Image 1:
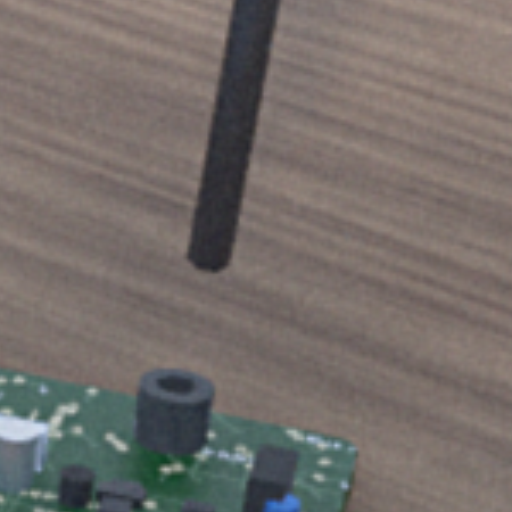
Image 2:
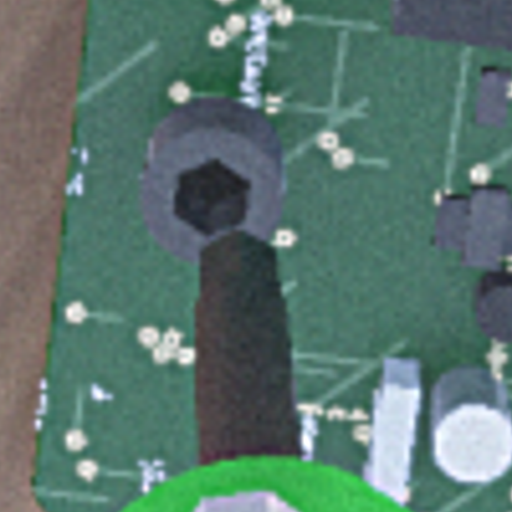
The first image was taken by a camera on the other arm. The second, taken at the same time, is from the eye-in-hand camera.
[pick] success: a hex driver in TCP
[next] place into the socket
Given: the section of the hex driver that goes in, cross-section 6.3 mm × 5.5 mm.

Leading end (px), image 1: (207, 264)
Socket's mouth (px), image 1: (177, 385)
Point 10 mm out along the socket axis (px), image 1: (185, 322)
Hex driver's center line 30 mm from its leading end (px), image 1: (244, 65)
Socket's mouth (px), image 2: (211, 198)
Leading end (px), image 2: (237, 268)
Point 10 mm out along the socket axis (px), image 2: (206, 243)
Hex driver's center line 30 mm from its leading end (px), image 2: (248, 424)
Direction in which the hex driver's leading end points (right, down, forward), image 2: [-0.05, -0.20, 0.98]
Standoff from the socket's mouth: 20 mm
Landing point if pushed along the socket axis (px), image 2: (245, 173)
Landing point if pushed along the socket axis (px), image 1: (189, 394)
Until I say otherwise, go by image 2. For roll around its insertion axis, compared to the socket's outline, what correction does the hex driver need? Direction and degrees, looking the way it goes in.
Clockwise 8°
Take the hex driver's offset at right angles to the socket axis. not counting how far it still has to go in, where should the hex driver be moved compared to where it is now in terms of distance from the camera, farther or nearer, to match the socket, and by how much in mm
farther, 2 mm
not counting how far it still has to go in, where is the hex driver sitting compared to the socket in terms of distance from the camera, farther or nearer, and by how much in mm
nearer, 2 mm
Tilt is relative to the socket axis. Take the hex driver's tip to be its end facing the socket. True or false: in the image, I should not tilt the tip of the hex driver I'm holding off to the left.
True
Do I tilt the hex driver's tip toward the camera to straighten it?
Yes.
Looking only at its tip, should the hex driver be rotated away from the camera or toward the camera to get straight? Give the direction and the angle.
Toward the camera, 3°
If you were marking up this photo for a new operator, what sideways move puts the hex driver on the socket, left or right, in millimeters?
Left, 2 mm
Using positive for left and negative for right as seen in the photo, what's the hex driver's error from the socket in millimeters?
-2 mm
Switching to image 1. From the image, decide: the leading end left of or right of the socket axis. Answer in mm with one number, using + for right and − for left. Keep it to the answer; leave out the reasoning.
2
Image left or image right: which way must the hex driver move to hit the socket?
Image left
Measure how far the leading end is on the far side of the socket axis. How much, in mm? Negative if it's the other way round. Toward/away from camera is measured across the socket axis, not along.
-3
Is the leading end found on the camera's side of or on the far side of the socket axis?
Camera's side
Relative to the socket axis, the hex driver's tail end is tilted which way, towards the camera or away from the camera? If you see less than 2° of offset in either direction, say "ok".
Towards
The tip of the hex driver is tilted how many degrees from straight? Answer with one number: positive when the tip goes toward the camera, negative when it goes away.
-3°
